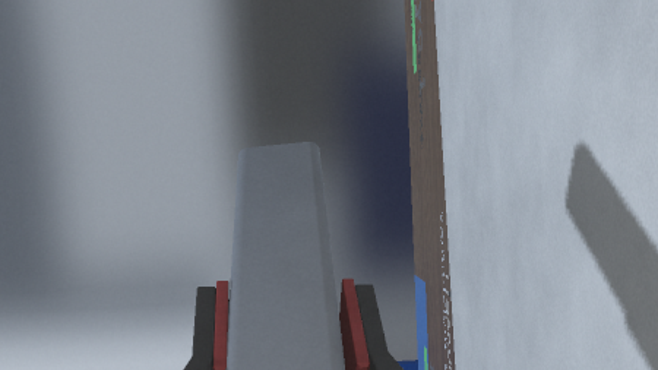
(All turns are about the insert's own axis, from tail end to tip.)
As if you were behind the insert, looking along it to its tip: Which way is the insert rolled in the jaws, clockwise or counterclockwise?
counterclockwise
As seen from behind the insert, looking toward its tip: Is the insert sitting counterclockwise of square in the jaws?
yes
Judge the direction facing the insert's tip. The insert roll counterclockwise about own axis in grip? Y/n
no
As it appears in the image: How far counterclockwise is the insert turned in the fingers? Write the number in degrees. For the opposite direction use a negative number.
+7
